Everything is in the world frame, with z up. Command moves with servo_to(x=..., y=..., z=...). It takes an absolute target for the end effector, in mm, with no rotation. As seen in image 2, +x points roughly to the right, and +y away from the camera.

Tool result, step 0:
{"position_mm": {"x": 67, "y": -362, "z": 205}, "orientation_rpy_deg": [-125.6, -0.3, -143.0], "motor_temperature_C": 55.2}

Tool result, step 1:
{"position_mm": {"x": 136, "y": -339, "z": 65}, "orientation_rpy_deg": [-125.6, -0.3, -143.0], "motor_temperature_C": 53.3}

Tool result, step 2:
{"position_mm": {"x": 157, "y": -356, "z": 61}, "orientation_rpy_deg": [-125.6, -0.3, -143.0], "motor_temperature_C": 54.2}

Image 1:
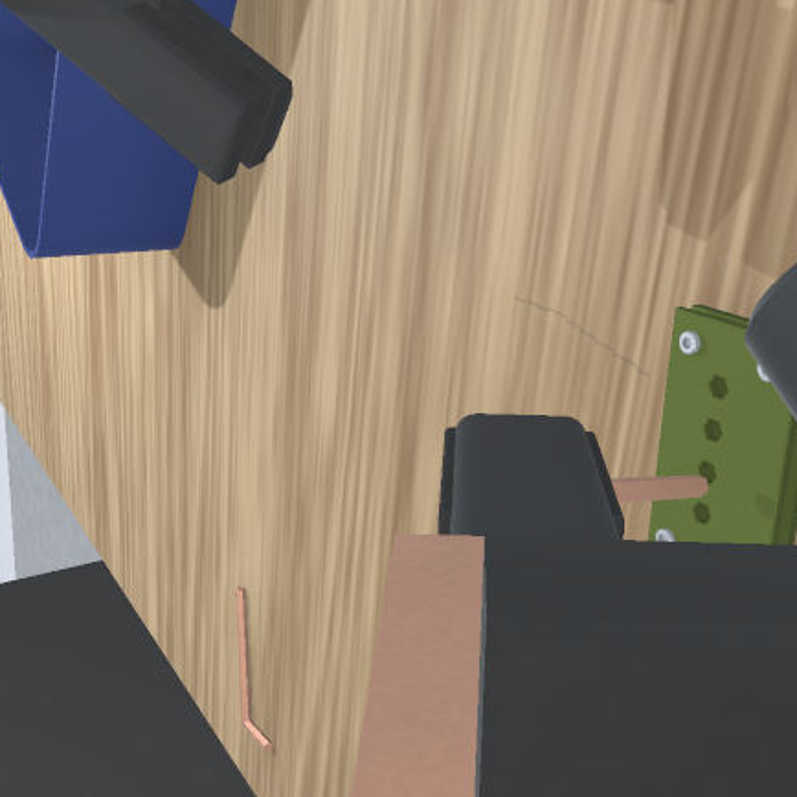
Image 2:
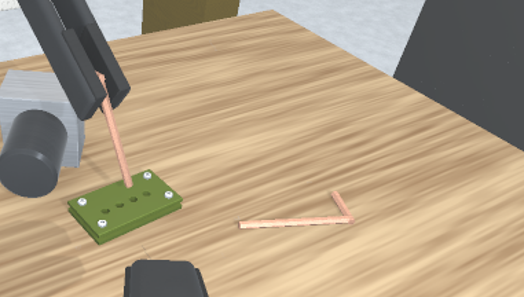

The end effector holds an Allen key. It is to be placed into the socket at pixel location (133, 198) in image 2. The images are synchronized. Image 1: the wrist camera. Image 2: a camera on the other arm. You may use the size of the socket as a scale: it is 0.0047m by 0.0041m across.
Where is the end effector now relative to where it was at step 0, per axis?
{"x": 90, "y": 6, "z": -144}
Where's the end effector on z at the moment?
61 mm
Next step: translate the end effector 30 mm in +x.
servo_to(x=187, y=-356, z=61)
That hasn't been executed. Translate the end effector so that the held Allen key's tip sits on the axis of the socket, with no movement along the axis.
servo_to(x=159, y=-359, z=61)
